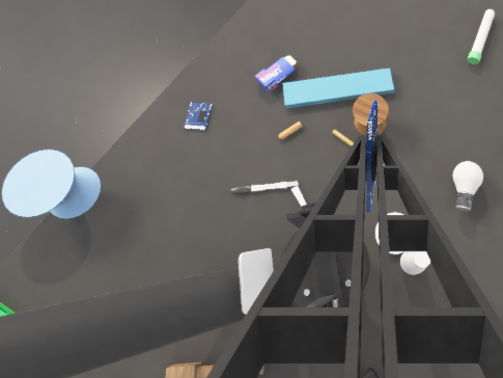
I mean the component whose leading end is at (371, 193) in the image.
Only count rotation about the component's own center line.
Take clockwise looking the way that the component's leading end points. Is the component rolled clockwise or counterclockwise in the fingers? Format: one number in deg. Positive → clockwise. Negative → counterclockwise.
+5
